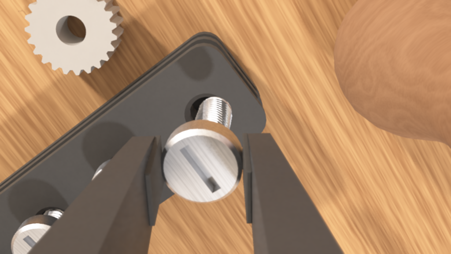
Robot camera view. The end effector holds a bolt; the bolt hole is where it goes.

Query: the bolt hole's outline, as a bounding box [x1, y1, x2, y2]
[189, 98, 223, 130]

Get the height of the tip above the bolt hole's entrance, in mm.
19.4

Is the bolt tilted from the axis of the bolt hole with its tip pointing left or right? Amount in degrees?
6° right

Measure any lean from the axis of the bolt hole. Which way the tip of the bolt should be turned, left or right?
It should be turned to the left.

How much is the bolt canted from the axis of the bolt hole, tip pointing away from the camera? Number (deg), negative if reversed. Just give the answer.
-2

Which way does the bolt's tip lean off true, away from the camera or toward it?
Toward

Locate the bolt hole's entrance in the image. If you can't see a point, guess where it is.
[206, 114]

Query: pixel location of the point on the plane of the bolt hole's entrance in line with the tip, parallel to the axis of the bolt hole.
[215, 95]

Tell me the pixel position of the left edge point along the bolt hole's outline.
[189, 114]

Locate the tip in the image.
[215, 111]

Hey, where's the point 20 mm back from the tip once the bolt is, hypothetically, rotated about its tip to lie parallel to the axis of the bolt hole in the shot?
[215, 132]

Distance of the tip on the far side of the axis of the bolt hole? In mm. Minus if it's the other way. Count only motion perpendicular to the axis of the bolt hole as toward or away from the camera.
-7.7

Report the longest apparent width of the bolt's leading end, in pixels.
32

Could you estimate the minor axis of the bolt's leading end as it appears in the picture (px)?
30

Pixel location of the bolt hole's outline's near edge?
[206, 98]

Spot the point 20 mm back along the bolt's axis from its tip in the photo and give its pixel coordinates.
[209, 134]

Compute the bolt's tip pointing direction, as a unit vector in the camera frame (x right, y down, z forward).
[0.07, -0.38, 0.92]
